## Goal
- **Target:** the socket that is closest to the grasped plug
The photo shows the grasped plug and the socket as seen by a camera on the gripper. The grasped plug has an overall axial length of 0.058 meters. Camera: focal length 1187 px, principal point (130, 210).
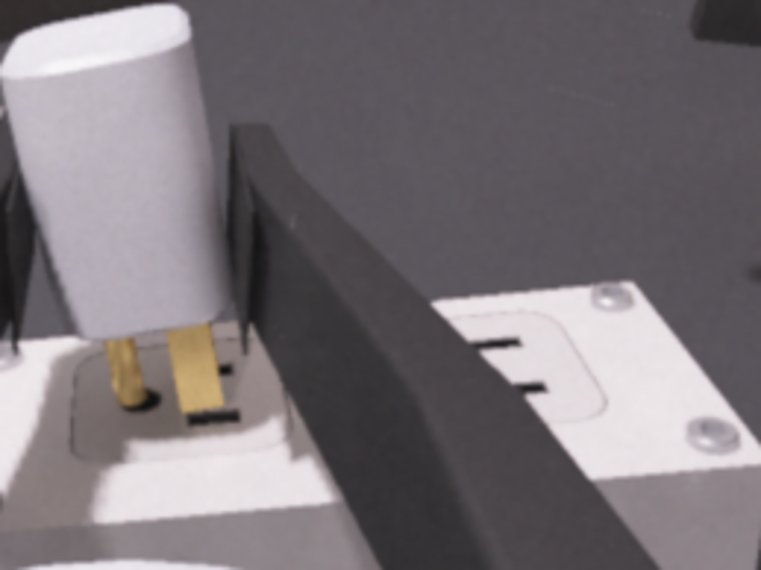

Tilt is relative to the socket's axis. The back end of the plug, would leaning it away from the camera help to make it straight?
No
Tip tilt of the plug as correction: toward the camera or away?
As correction, the tip should be tilted 7° away from the camera.
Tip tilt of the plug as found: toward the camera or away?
As found, the tip is tilted 7° toward the camera.
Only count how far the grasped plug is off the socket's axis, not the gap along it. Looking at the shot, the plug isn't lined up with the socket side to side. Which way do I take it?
Right
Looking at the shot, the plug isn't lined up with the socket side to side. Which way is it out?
Left
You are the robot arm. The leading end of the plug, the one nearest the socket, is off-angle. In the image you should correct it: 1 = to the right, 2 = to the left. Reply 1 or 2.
2
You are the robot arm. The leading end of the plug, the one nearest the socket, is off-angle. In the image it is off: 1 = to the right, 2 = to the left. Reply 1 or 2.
1
